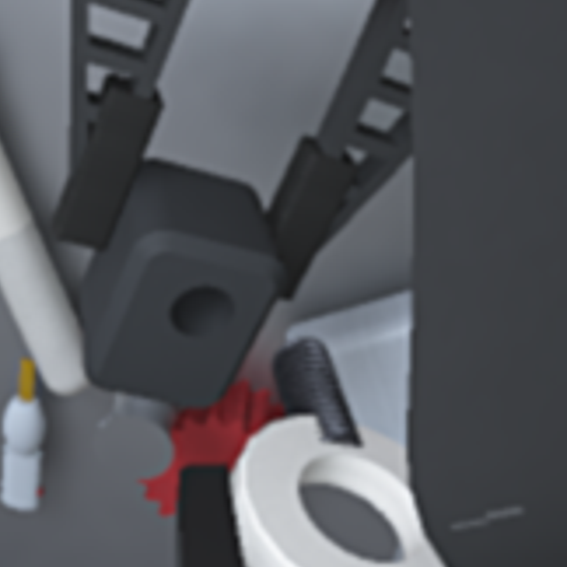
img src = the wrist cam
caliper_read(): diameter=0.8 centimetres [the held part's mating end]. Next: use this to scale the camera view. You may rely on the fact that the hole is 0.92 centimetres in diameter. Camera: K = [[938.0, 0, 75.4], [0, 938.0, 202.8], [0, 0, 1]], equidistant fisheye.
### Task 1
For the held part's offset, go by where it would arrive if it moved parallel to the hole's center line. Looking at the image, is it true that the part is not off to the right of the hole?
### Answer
No
